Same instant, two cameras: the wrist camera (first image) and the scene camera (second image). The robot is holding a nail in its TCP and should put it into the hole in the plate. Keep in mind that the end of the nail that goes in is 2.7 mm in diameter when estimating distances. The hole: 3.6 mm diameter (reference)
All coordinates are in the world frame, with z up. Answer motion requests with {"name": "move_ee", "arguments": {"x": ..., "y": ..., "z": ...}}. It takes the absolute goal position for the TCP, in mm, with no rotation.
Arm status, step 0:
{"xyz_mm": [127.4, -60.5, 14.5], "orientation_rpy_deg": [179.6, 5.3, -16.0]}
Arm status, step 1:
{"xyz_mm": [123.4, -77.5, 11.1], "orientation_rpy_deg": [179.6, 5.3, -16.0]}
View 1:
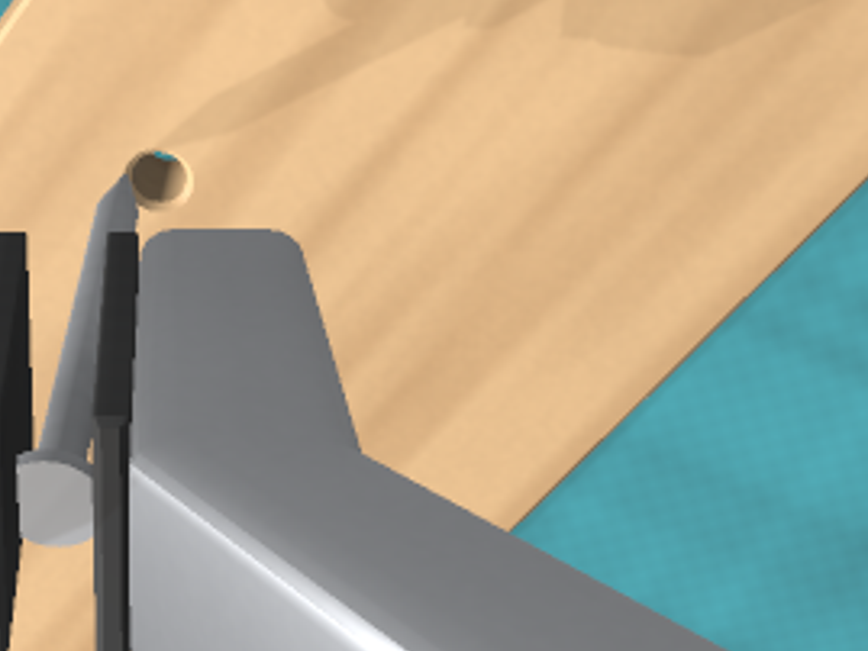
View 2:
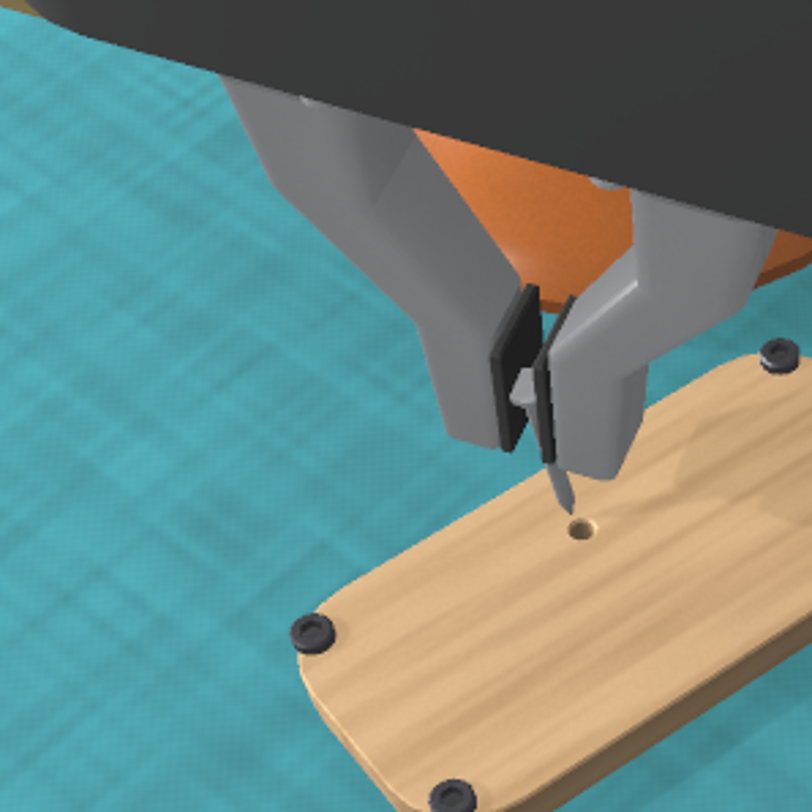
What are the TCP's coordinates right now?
[123.4, -77.5, 11.1]

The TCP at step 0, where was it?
[127.4, -60.5, 14.5]

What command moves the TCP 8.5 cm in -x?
{"name": "move_ee", "arguments": {"x": 38.4, "y": -77.5, "z": 11.1}}
